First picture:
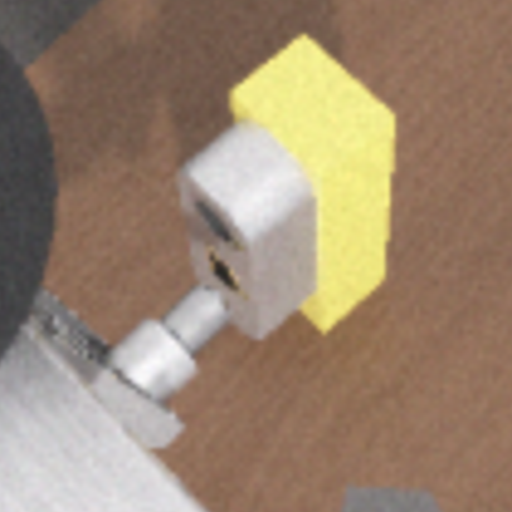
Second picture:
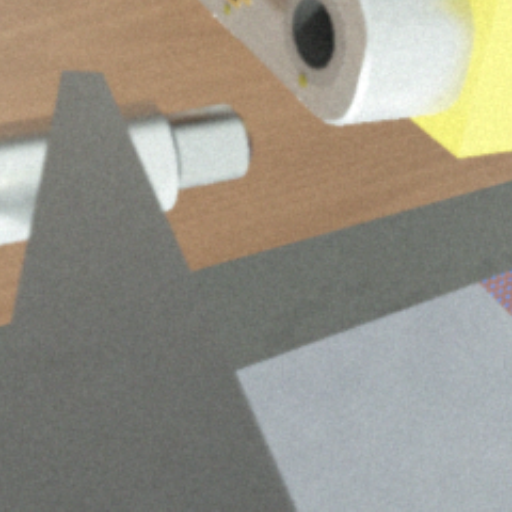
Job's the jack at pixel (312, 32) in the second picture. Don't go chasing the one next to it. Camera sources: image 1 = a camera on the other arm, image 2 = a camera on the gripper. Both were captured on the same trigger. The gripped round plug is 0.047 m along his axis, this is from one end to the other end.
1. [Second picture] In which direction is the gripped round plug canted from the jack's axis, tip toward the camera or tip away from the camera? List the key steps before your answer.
If it were straight, the gripped round plug would be seen about 62° from end-on
It's seen about 64° from end-on
Its rear end leans 64 - 62 = 2° away from the camera, so its tip points toward the camera
Answer: toward

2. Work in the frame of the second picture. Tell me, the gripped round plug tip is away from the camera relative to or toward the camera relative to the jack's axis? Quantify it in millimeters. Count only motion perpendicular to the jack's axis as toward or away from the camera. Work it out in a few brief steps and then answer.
The second picture: tip at (240, 138), jack at (312, 32)
The first picture: tip at (218, 298), jack at (213, 220)
Let g be the gap along the axis, d the offset away from the second picture's camera, and s the offset downward in the second picture
s ≈ 14.6 mm
In the second picture it looks 12.8 mm out along the axis: 0.83 g + 0.56 d - 0.04 s = 12.8
In the first picture it looks 13.2 mm across the axis (down is positive): 0.83 d + 0.55 s = 13.2
Solving: g = 11.9 mm, d = 6.2 mm
Answer: away, 6.2 mm

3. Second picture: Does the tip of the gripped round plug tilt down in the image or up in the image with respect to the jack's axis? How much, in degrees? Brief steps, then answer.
Tip at (240, 138)
30 mm back along its center line: (52, 172)
If it were straight, that would be at (52, 160)
The difference has a component of 12.7 px down in the image
At about 7.52 px/mm, that's 12.7 / 7.52 = 1.7 mm
Its rear end leans asin(1.7 / 30) = 3° that way, so its tip points up in the image
Answer: up, 3°

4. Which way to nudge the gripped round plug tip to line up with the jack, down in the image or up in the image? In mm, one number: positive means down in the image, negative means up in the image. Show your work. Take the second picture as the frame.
Tip at (240, 138), jack at (312, 32)
Gap along the axis ≈ 12.0 mm
Pushed straight in, it lands at (307, 130)
Its miss has a component of 96.9 px down in the image
Scale that way ≈ 6.63 px/mm
Offset = 96.9 / 6.63 = 14.6 mm
Answer: -14.6

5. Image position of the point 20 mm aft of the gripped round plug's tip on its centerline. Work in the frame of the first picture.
(149, 366)

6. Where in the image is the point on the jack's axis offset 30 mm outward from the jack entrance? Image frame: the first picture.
(105, 310)

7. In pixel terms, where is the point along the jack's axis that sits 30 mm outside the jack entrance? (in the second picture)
(135, 45)

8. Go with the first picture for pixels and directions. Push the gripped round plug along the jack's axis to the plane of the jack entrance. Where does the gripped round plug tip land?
(261, 262)

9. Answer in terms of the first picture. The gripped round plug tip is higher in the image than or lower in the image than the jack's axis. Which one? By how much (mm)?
lower, 13.3 mm
